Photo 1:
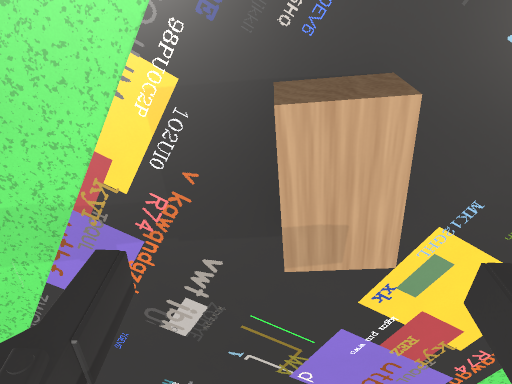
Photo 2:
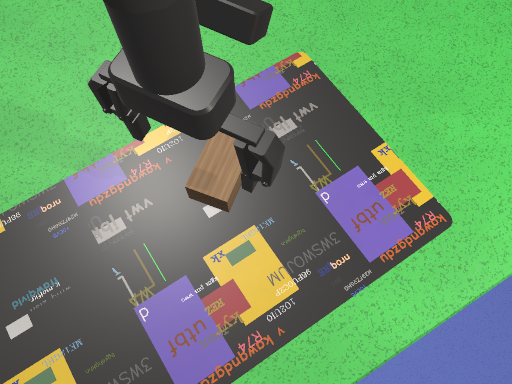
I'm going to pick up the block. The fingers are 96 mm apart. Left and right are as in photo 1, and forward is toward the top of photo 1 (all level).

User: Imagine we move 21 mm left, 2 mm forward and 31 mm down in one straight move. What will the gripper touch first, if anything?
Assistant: The block

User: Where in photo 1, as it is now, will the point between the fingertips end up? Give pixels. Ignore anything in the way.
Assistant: (235, 209)

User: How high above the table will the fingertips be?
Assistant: 18 mm

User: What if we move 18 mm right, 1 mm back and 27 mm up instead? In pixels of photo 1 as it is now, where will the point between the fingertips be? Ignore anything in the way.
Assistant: (390, 373)

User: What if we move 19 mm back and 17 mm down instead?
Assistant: (292, 283)
